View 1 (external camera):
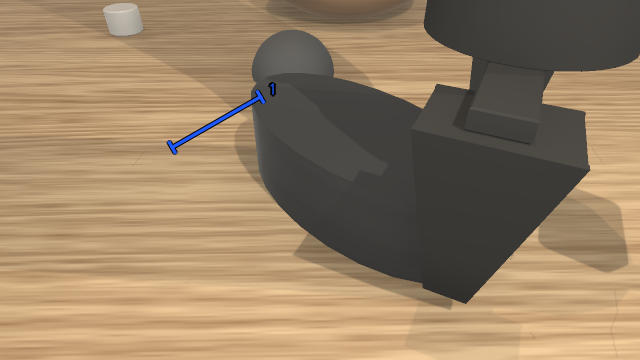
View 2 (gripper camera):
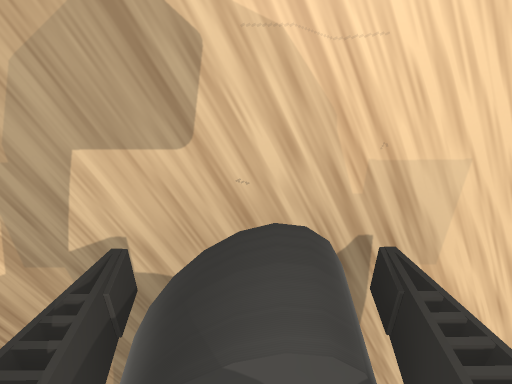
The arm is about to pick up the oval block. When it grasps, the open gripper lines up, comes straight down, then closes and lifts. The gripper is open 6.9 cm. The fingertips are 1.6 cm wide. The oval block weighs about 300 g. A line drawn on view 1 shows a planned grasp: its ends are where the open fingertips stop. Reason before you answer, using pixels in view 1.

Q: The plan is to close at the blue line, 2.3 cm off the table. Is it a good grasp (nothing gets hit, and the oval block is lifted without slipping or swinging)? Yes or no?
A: Open fingertips: [172, 147] and [260, 96]
Way in: clear.
Between the pads: nothing. They close 0.7 cm to the side of it.
Answer: No
